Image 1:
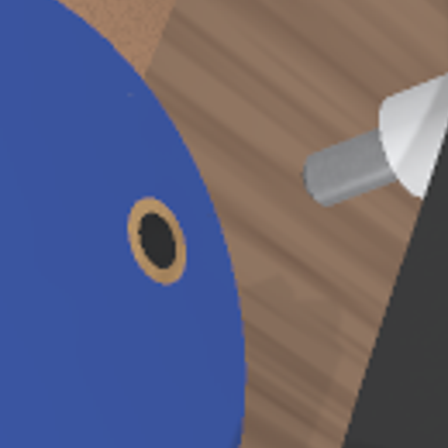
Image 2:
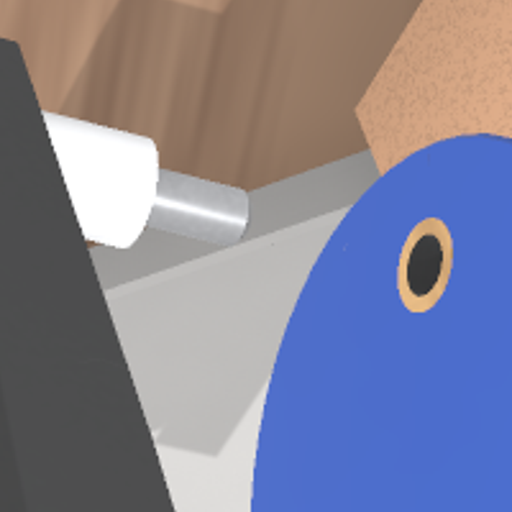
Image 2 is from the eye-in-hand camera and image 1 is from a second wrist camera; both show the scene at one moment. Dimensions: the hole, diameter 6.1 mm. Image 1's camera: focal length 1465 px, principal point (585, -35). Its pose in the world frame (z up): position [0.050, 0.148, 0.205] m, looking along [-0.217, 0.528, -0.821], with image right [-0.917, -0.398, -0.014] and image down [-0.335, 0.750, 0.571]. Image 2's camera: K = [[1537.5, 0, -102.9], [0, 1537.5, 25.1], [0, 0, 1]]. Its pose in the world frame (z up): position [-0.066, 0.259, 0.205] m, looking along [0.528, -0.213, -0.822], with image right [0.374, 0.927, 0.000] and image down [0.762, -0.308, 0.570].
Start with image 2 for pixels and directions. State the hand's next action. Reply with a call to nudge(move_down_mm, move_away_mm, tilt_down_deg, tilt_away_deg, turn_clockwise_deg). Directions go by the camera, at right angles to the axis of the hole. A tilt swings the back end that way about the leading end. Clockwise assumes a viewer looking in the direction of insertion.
nudge(0.0, 0.2, 0, 0, 0)
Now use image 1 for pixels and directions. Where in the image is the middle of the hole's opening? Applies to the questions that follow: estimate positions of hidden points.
(157, 240)
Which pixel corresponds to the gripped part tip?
(313, 182)
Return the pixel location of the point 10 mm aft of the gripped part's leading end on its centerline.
(398, 149)
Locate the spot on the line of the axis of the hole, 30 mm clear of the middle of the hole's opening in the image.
(405, 145)
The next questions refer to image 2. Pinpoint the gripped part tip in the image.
(243, 219)
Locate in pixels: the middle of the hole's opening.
(424, 265)
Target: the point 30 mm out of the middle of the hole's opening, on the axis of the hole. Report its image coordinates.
(135, 192)
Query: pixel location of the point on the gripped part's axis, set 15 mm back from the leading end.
(93, 182)
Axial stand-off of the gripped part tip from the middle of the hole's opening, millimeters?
19.2 mm
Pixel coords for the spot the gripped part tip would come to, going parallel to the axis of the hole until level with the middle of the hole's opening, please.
(425, 265)
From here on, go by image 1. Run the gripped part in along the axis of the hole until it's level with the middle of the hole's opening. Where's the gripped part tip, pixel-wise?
(157, 242)
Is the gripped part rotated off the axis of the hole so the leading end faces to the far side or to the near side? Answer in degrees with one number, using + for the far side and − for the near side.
0
